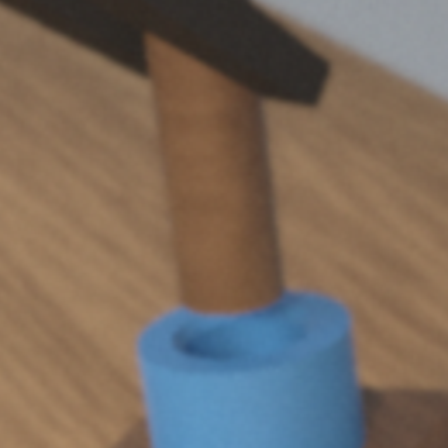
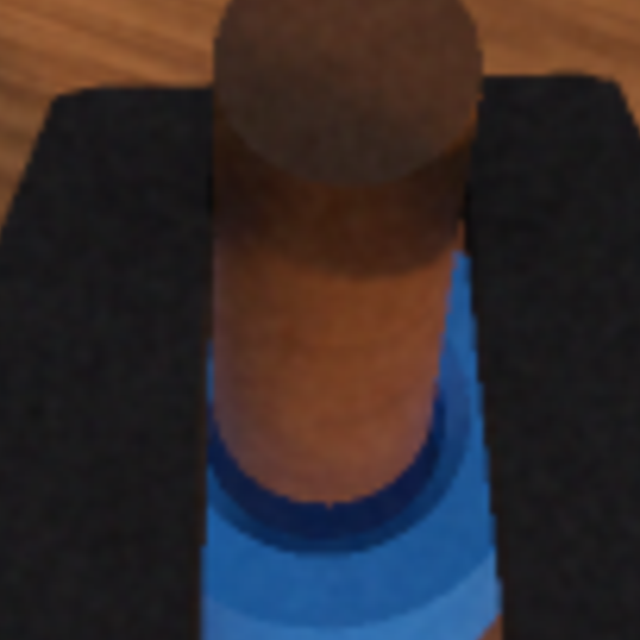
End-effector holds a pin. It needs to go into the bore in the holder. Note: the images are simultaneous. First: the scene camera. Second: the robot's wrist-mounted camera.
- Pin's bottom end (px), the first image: (232, 294)
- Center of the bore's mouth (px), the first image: (243, 330)
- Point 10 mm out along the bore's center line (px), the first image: (230, 237)
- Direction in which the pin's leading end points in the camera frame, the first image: [0.10, 0.92, 0.38]
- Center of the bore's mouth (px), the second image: (322, 410)
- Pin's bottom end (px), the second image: (322, 395)
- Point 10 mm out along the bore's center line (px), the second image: (321, 337)
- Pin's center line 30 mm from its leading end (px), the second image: (341, 143)
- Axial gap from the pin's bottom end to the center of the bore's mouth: 4.2 mm
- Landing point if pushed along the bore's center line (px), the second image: (322, 425)
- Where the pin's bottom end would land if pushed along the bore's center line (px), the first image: (238, 333)
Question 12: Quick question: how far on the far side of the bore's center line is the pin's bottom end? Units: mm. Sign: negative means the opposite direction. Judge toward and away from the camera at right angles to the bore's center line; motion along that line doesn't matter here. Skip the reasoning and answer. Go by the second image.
-0.7
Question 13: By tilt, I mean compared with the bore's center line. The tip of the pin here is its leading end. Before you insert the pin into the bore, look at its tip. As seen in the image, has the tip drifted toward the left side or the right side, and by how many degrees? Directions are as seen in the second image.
The left side, 2 degrees
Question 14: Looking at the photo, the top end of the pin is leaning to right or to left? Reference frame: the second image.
right
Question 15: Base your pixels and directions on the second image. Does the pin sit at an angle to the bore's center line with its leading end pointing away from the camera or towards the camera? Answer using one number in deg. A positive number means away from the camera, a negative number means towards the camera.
0
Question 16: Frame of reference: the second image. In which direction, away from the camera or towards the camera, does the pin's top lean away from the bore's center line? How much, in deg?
0°
